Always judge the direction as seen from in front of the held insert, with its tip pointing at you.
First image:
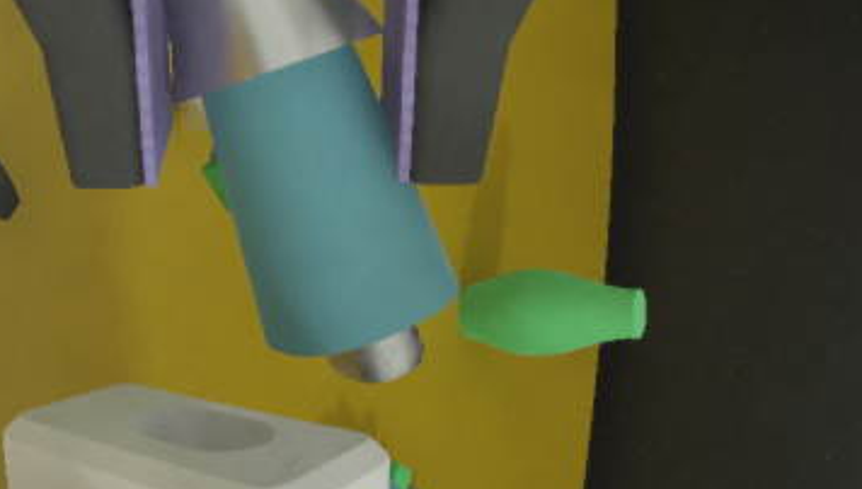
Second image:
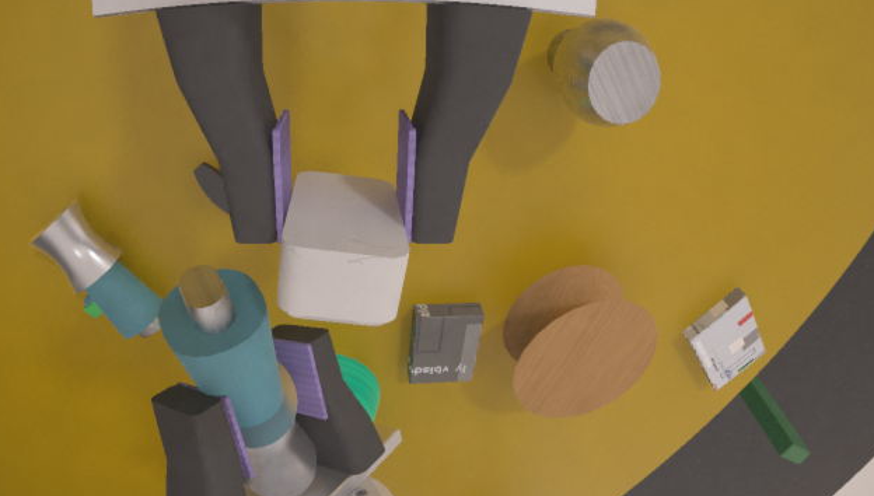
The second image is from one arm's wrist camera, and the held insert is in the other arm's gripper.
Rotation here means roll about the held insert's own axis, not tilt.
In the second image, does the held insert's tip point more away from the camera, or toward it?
Toward

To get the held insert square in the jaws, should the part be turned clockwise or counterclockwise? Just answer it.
Counterclockwise

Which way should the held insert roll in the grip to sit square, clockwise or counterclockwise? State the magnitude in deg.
26° counterclockwise
